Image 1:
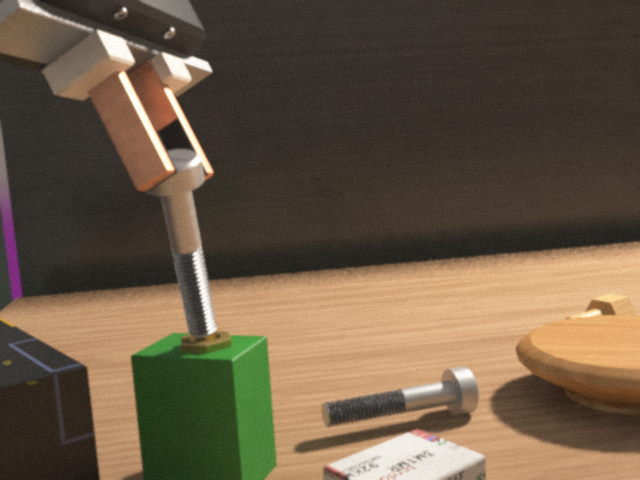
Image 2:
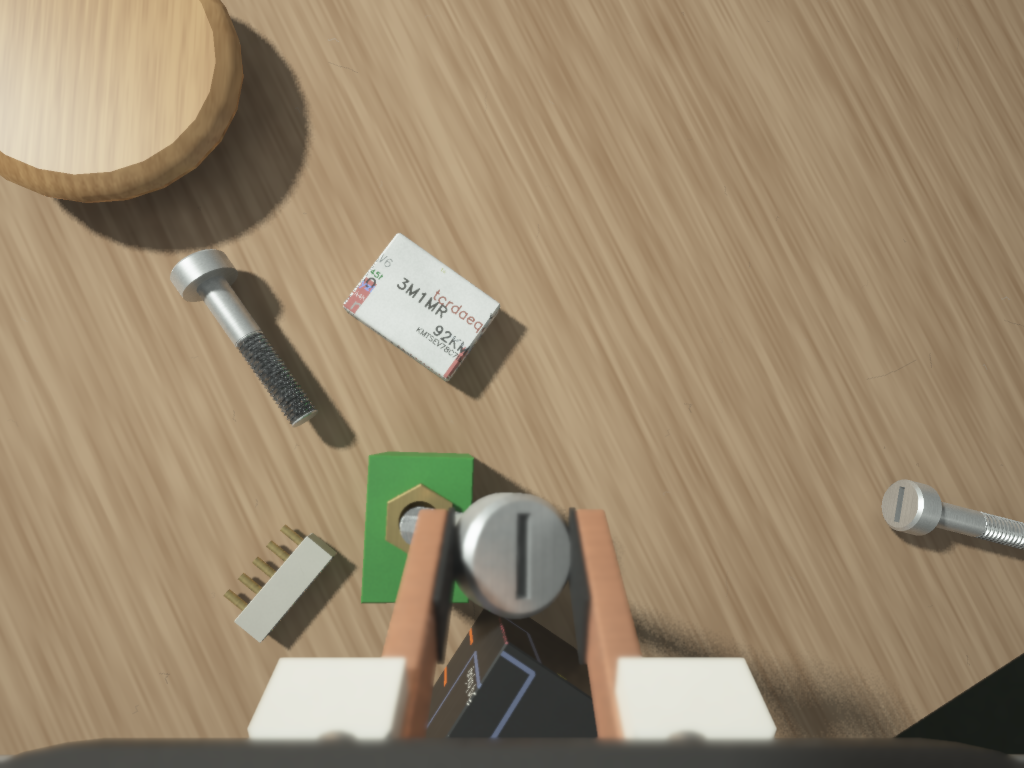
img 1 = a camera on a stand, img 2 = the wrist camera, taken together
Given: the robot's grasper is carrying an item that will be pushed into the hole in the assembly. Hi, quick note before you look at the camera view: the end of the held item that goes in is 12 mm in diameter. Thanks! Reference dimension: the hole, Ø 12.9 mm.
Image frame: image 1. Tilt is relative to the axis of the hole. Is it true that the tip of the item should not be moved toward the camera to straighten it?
No
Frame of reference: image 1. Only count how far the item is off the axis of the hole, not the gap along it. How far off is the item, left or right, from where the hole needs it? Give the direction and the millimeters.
0.9 mm left
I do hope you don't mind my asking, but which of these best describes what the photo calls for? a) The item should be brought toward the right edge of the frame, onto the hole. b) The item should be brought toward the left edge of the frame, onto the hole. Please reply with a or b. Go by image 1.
a
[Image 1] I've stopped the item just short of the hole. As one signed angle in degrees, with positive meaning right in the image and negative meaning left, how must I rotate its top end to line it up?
5°
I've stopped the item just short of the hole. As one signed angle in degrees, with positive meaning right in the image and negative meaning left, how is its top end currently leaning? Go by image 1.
-5°
